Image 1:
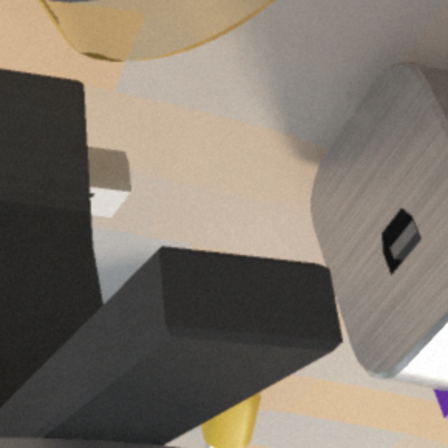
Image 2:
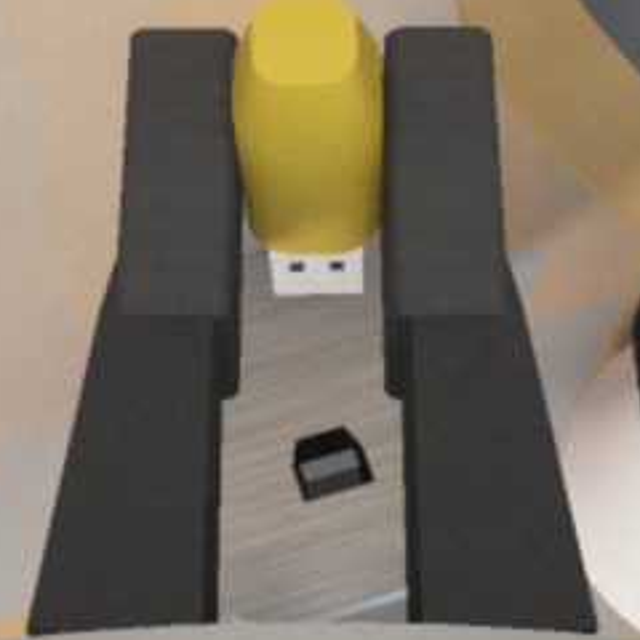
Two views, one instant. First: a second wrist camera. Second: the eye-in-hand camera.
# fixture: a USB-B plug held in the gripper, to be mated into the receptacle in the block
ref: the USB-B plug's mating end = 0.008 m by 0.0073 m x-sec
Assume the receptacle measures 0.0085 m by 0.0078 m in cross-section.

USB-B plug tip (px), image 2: (318, 259)
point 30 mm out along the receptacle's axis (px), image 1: (214, 202)
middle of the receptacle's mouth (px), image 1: (398, 238)
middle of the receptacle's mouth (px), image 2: (329, 462)
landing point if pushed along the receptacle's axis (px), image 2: (329, 461)
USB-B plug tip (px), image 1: (121, 182)
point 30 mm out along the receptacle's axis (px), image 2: (323, 336)
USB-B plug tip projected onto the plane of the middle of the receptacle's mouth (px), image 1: (398, 238)
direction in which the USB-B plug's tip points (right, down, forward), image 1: [0.97, 0.12, 0.19]

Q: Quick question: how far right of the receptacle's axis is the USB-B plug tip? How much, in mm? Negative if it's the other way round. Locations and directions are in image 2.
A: 0

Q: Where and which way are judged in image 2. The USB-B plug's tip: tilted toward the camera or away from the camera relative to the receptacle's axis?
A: away

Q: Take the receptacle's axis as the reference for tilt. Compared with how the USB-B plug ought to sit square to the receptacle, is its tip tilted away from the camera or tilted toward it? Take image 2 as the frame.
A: Away from the camera

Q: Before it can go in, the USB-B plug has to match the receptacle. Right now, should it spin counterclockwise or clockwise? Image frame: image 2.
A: counterclockwise

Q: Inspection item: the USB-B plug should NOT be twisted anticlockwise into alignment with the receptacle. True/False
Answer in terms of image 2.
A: False
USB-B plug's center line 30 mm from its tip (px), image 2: (306, 77)
